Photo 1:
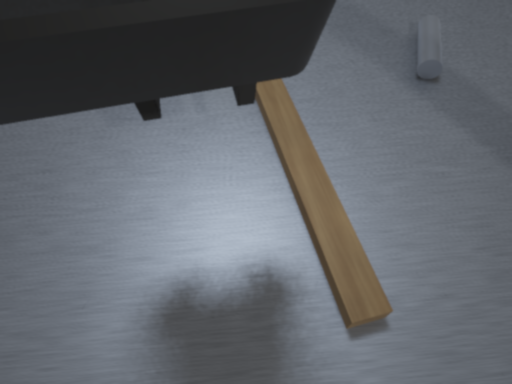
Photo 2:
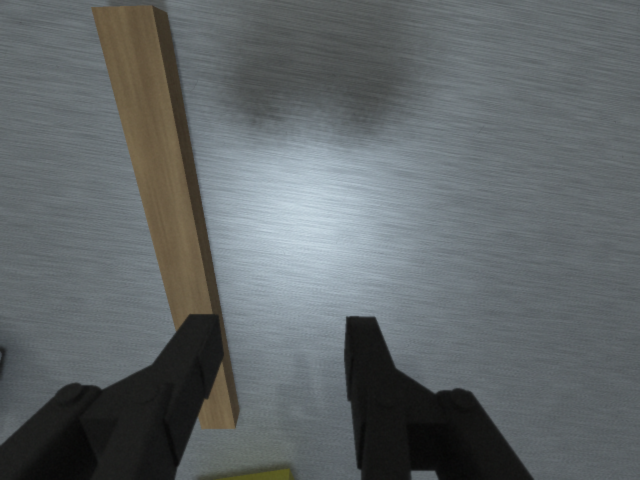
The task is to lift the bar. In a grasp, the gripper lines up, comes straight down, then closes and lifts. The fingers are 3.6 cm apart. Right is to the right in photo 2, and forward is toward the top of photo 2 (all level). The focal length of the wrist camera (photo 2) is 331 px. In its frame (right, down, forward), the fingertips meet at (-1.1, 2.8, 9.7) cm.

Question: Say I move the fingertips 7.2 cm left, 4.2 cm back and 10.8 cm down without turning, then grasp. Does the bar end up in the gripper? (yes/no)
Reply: yes
